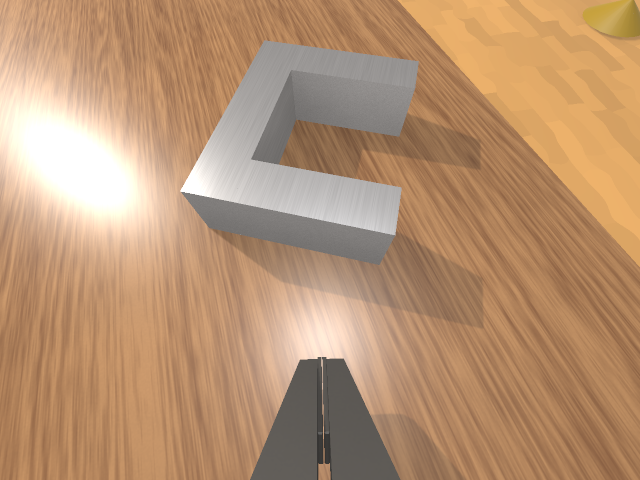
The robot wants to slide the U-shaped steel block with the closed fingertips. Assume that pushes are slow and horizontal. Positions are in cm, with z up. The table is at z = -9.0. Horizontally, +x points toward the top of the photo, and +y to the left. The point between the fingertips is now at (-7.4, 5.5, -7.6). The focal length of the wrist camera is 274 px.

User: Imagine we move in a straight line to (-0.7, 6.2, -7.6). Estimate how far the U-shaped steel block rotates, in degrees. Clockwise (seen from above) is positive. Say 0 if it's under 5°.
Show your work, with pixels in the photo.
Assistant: The push goes from (322, 369) to (304, 192).
In the photo, it goes mostly up.
The center of mass is at (300, 139).
The push's line passes through the center of mass.
Pushing up, through the center of mass, slides it with almost no turn.
Answer: 0
